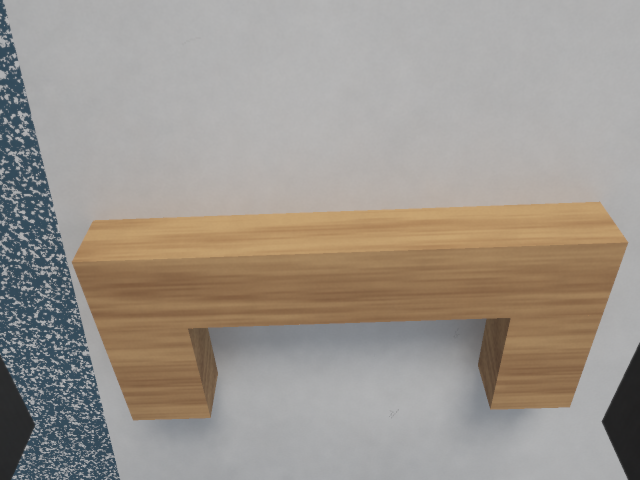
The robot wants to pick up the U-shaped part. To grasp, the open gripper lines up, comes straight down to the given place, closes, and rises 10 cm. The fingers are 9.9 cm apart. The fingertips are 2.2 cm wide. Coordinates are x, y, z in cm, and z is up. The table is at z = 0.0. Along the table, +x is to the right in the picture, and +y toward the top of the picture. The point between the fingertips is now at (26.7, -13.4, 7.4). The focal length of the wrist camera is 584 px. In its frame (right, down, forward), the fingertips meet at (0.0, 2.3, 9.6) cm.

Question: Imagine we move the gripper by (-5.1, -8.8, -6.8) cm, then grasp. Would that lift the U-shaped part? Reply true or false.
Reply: true
